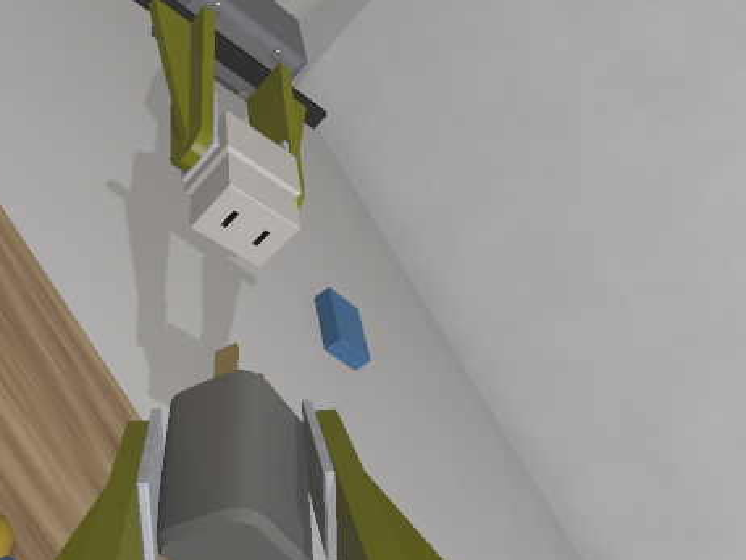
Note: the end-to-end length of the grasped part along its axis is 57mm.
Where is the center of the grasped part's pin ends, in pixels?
[239, 362]
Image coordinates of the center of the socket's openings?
[245, 228]
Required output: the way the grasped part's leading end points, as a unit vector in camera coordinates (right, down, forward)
[0.03, -0.64, 0.77]
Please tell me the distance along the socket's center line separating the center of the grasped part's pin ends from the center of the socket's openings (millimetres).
56.4
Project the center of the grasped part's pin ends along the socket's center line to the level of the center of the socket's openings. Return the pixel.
[233, 229]
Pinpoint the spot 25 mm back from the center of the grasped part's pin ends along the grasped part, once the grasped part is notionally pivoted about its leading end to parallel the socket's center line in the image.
[243, 442]
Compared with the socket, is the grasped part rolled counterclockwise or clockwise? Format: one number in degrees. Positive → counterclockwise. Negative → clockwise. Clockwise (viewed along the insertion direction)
-20
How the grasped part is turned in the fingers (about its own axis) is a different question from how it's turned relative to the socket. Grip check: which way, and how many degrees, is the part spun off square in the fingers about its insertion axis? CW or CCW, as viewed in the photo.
CCW 30°
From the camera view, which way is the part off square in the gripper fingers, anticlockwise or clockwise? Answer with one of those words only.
anticlockwise
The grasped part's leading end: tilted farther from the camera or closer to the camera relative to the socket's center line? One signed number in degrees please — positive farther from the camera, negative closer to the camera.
3
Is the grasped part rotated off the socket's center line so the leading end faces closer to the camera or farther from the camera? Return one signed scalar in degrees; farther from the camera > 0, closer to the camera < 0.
3
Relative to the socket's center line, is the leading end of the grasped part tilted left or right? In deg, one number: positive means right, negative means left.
3
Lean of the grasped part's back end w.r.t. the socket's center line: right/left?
Left
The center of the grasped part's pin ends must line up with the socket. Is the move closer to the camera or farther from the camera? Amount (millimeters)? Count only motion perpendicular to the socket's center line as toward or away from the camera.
0.0 mm
